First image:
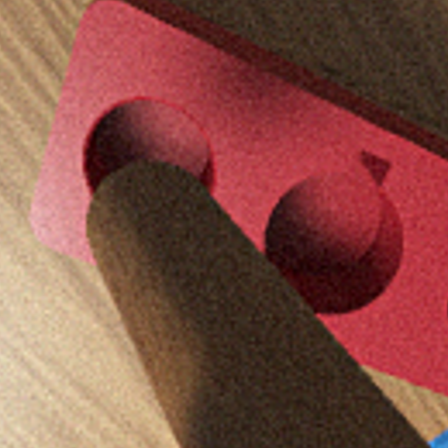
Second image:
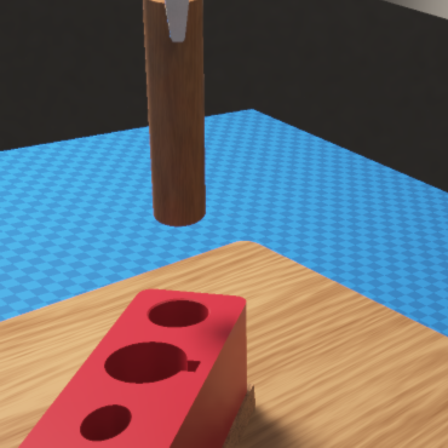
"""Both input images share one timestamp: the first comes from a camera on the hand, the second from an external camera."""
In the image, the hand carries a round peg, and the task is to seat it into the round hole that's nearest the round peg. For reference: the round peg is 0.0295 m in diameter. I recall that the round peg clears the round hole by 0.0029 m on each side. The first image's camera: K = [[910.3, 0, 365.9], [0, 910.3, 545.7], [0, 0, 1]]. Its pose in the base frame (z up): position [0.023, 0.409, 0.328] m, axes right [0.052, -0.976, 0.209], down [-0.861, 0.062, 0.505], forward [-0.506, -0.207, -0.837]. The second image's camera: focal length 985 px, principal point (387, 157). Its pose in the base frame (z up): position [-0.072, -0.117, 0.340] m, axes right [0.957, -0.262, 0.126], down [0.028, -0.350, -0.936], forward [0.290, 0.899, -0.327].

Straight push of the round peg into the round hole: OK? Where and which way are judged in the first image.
Not yet. Tilt the round peg's tail end 12° left, pivoting on its tip. Shift the round peg 2.1 mm toward the bottom of the picture. Then push it straight in.
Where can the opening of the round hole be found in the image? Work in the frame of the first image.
(150, 169)
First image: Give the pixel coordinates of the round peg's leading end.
(153, 229)
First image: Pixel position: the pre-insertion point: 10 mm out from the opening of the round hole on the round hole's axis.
(150, 178)
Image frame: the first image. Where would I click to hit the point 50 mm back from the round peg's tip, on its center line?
(207, 313)
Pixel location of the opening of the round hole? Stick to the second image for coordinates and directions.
(178, 312)
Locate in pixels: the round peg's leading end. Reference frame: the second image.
(179, 212)
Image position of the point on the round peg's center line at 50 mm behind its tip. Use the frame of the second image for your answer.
(177, 135)
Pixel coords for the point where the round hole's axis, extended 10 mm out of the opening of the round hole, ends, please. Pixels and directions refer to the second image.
(178, 297)
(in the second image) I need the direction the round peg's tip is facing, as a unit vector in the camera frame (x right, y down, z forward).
[-0.08, 0.86, 0.50]
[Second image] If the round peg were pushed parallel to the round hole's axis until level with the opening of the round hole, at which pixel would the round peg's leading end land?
(182, 313)
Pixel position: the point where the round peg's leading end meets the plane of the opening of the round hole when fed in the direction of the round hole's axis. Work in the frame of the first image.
(157, 161)
